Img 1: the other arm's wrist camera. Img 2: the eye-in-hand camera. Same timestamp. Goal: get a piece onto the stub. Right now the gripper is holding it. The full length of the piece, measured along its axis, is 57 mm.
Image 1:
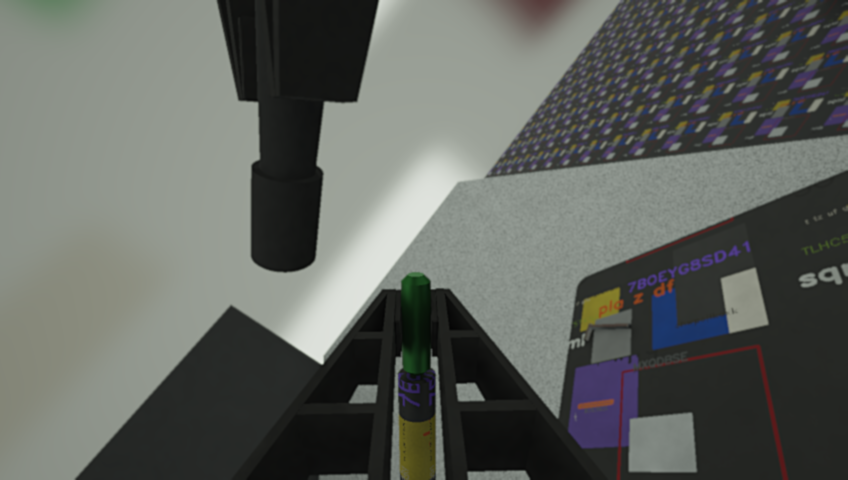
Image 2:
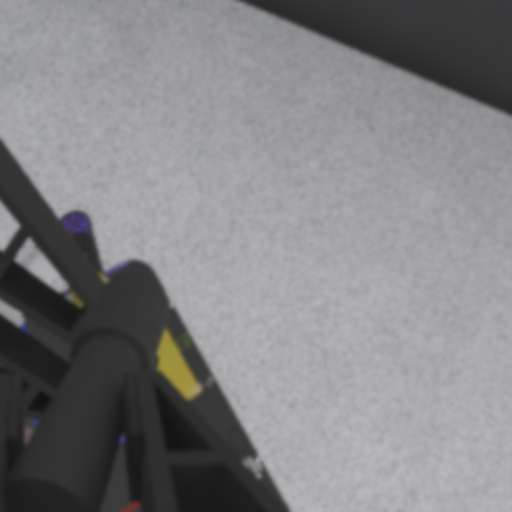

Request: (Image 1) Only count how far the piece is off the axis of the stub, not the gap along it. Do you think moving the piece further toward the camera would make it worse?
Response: Yes

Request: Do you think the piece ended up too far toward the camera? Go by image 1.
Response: Yes

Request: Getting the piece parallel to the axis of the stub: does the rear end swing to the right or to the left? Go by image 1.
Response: left

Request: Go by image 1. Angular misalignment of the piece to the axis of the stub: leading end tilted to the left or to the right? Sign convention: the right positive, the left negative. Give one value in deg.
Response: -9

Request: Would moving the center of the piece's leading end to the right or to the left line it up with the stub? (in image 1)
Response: right

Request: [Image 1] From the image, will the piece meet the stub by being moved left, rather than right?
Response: No

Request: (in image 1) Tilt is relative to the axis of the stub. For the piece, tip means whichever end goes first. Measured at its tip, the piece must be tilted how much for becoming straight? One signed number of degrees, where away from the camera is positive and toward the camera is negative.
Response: -19°
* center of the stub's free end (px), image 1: (415, 274)
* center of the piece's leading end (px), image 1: (284, 255)
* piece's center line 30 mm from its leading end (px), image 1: (290, 121)
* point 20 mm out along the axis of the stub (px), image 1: (414, 200)
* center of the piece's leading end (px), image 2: (134, 304)
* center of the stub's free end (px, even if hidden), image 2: (116, 417)
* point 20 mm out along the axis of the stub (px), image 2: (130, 479)
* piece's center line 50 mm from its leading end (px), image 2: (58, 482)
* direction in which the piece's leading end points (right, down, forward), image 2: [0.25, -0.45, 0.86]
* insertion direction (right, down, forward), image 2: [-0.10, -0.46, 0.88]
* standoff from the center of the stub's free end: 9.8 mm
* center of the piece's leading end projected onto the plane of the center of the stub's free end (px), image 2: (127, 280)
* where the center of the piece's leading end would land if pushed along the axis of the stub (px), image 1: (287, 297)

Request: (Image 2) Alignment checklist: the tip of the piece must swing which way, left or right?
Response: left

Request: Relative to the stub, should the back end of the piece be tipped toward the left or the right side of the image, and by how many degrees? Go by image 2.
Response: Toward the right side, 20 degrees
